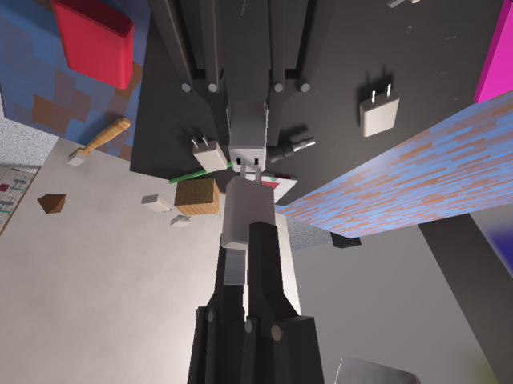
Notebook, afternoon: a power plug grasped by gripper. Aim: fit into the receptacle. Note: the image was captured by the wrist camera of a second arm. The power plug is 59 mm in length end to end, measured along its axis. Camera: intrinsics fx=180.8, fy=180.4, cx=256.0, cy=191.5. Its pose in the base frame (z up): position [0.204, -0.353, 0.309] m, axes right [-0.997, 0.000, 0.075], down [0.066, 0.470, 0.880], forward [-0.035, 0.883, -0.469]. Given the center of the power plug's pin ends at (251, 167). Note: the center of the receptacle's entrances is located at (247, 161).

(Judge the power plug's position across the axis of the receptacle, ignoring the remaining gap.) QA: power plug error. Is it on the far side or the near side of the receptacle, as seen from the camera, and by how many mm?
Far side, 6 mm
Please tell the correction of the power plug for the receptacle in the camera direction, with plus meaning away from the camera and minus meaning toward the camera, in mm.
-6 mm
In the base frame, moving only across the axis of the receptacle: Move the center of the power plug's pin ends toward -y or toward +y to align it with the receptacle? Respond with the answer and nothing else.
-y
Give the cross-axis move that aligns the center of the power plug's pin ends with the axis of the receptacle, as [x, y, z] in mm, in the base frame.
[2.3, -6.2, -0.2]
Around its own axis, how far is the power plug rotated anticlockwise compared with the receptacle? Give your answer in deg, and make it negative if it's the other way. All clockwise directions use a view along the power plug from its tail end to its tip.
-31
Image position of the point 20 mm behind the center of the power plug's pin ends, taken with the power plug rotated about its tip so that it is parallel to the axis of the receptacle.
(250, 190)
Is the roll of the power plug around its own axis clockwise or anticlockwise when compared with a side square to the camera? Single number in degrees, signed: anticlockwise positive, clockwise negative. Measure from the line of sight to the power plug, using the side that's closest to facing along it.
-28
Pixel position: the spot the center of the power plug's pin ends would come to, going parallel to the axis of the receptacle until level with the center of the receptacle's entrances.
(251, 166)
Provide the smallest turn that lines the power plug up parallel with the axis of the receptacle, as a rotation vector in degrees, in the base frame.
[-2, 0, 0]
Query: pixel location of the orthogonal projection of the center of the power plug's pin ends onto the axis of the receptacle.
(247, 162)
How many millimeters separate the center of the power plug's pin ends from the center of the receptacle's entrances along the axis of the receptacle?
0 mm
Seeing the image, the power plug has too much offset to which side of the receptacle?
The right
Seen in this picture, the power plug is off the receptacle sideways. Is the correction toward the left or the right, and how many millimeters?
Toward the left, 3 mm
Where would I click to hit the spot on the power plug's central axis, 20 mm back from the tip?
(250, 190)
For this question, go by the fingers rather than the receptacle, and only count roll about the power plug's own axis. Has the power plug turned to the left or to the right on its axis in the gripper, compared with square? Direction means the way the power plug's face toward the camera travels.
left
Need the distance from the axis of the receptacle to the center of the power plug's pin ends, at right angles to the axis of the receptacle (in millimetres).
7 mm
